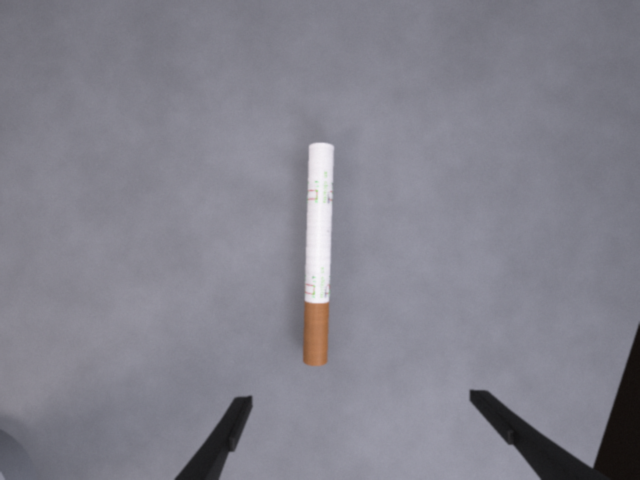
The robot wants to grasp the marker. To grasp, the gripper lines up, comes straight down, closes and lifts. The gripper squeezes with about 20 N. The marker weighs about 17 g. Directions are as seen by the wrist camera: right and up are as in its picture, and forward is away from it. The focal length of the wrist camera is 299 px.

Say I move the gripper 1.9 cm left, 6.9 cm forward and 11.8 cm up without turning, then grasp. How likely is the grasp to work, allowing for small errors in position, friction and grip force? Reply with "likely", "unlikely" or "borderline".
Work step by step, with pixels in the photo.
Open fingertips: (246, 164) and (386, 159)
Their height above the table: 0.6 cm
Way in: clear.
The fingers overlap it by 1.0 cm from their tips.
Width at the pads: 1.5 cm
Once gripped, the pads press on it head-on.
Weight: about 17 g
Center of mass: (318, 255), 6.1 cm horizontally from the middle of where it's gripped
The pads can hold that.
Answer: likely

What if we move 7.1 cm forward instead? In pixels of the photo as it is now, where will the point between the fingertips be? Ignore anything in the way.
(346, 341)

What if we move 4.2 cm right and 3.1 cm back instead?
(503, 448)
